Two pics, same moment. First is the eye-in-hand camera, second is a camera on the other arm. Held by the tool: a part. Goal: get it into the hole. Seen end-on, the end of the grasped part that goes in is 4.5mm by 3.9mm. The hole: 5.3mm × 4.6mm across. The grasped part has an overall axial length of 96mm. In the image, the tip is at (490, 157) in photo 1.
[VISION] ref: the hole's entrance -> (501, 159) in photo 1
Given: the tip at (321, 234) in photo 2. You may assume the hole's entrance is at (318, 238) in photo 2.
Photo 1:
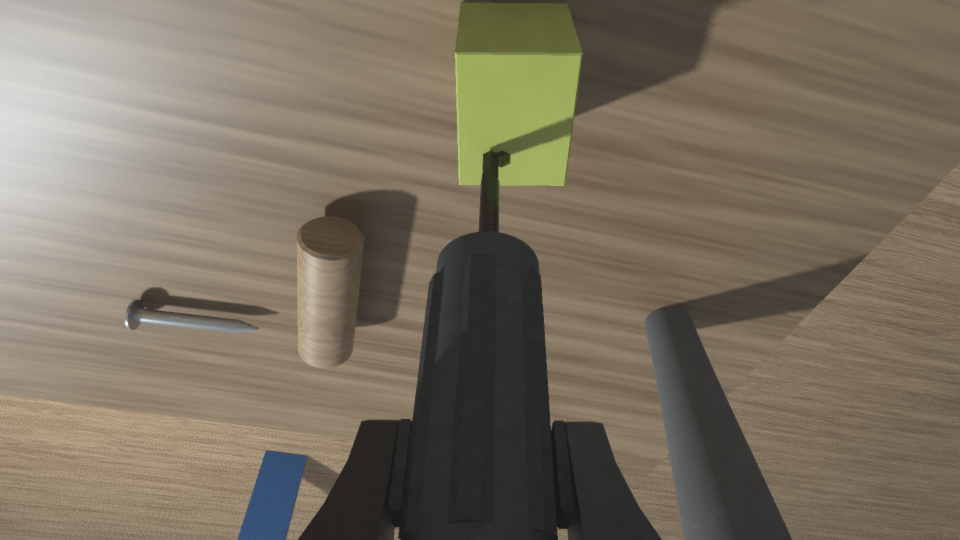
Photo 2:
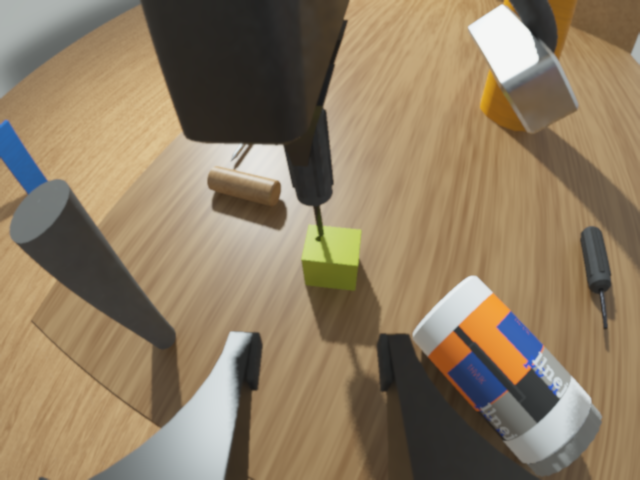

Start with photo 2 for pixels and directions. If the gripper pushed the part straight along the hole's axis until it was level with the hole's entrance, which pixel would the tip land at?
(321, 235)
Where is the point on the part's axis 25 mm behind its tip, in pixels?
(316, 208)
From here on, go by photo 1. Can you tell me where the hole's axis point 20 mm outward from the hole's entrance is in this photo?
(503, 206)
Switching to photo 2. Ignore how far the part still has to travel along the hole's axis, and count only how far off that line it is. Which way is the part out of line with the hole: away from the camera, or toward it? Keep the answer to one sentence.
It is out of line away from the camera.
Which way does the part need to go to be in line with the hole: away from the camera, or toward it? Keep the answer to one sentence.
It needs to go toward the camera.
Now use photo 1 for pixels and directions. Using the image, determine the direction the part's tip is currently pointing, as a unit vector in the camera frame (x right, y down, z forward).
[0.03, -0.74, 0.68]
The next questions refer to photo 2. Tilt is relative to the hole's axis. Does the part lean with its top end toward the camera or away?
away
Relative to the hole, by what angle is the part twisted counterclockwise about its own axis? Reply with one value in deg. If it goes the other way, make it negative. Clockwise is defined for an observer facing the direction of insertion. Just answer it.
0
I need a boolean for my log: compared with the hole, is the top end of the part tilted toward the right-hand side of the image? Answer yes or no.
no
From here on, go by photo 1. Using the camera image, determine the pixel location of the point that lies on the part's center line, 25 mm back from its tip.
(488, 224)
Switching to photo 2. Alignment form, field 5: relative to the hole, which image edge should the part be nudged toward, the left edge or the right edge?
Left edge
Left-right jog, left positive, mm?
1.8 mm
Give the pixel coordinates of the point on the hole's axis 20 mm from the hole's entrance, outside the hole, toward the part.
(317, 219)
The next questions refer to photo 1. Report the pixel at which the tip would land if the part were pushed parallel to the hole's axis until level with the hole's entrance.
(490, 154)
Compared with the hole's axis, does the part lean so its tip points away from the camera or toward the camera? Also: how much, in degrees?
4 degrees toward
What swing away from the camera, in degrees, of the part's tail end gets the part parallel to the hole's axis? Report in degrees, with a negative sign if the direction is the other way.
-4
